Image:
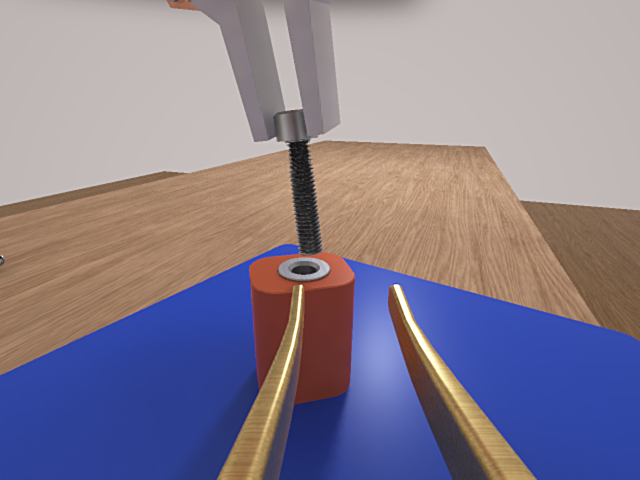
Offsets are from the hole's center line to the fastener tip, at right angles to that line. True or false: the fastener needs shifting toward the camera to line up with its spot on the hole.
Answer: False

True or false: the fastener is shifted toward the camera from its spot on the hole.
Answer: True

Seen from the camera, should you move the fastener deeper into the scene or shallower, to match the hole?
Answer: Deeper

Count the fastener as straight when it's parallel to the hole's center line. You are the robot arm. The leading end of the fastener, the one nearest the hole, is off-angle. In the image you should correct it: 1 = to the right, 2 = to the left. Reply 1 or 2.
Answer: 2

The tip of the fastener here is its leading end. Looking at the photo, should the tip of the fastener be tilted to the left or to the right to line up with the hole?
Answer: To the left.

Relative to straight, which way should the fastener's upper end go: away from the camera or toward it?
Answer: Its upper end should go toward the camera.

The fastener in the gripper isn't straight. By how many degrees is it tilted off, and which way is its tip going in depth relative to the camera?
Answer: 5°, tip toward the camera

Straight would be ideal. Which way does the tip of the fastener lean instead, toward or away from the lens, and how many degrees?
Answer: Toward the lens, 5°

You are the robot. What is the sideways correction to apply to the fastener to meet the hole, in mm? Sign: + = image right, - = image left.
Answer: -2.8 mm
